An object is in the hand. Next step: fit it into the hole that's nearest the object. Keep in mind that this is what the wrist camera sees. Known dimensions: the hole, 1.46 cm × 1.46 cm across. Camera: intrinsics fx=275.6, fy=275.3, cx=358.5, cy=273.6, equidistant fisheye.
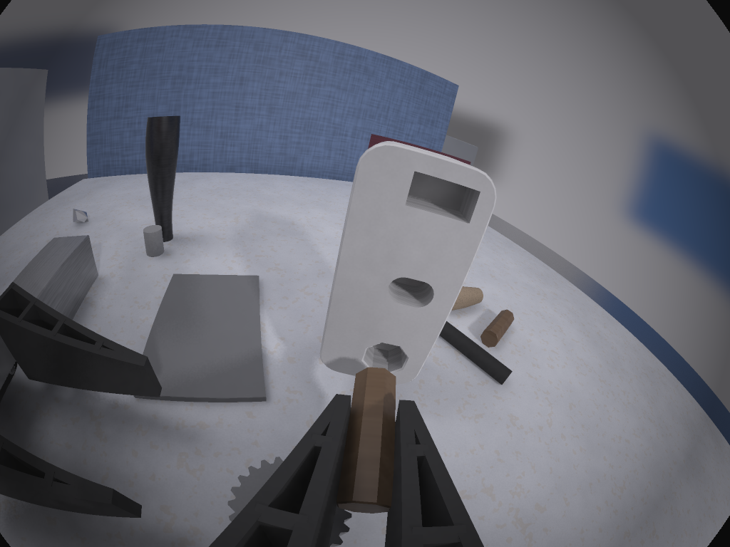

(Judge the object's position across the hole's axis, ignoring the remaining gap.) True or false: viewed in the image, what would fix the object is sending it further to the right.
True
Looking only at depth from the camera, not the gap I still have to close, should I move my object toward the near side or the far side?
Toward the far side.
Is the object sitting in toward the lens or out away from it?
in
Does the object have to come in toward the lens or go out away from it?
out
